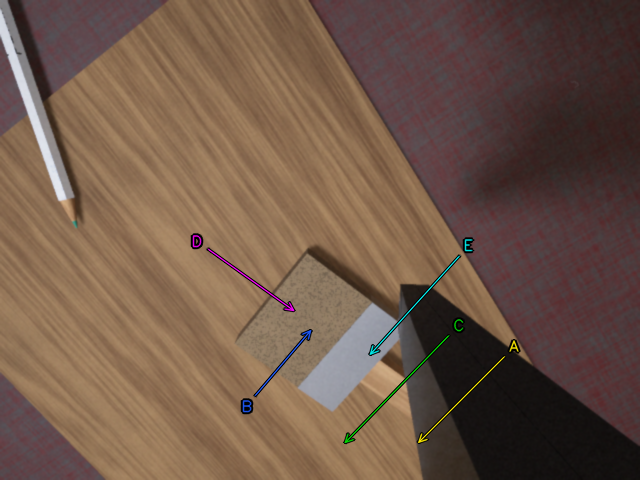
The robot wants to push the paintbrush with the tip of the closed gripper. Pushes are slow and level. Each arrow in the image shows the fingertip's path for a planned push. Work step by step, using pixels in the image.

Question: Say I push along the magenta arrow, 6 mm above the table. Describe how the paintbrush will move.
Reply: Center of mass: [364, 362]
Path: [208, 249] to [293, 310]
Looking along the push, its line passes 1 mm left of the center of mass.
That leaves almost no lever to turn it.
Answer: It slides along with almost no turn.
